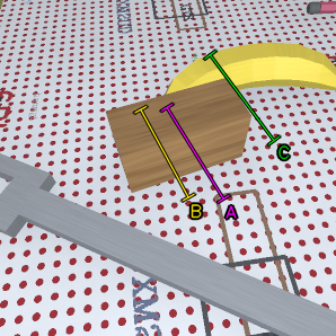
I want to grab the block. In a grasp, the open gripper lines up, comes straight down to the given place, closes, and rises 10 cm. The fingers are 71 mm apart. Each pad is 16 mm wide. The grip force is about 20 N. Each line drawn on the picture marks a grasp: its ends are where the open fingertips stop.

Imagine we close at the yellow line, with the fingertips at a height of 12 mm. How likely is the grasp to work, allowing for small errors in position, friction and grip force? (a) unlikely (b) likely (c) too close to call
b
